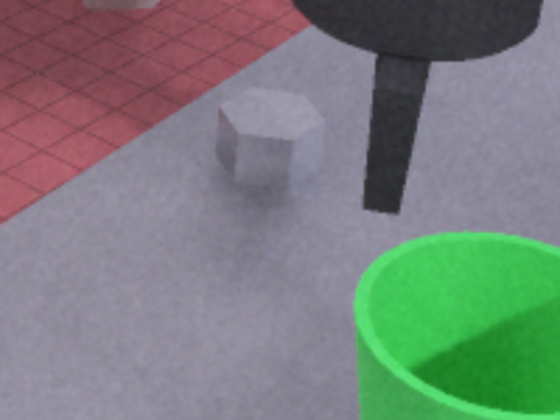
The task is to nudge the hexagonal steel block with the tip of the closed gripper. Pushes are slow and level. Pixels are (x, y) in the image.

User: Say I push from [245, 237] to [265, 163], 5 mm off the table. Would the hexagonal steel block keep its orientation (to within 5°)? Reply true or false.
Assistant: true
